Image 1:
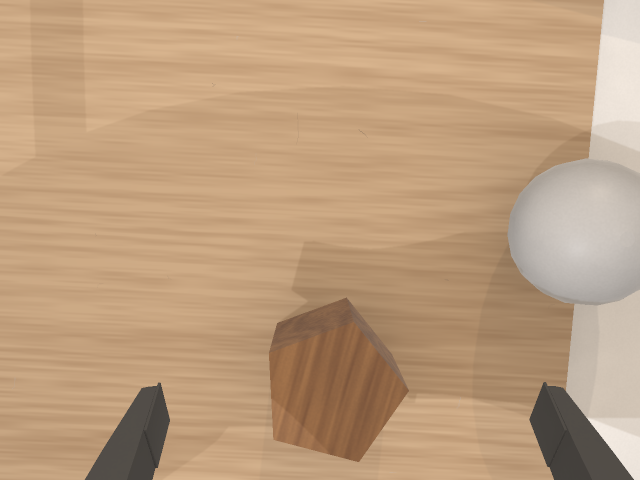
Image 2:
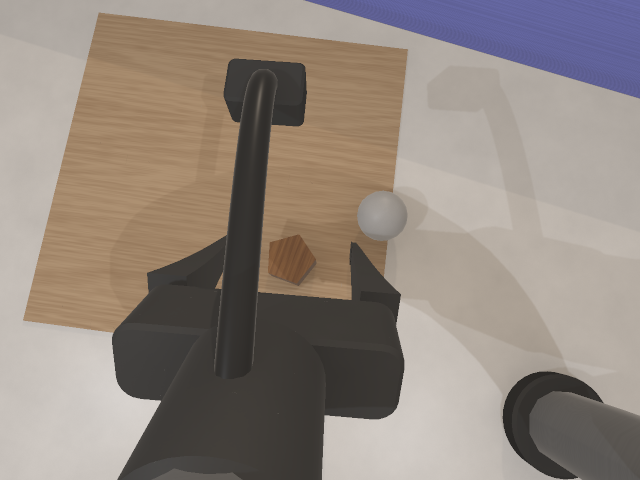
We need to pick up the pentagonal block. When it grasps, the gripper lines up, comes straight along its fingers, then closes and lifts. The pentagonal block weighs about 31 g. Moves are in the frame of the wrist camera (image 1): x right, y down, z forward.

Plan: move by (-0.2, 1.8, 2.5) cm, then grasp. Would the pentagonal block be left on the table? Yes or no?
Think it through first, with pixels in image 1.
Open fingertips: (182, 436) and (496, 435)
Their height above the table: 4.0 cm
Way in: clear.
The fingers overlap it by 0.1 cm from their tips.
They meet a corner or a slope.
That's too steep for friction to hold.
Answer: Yes
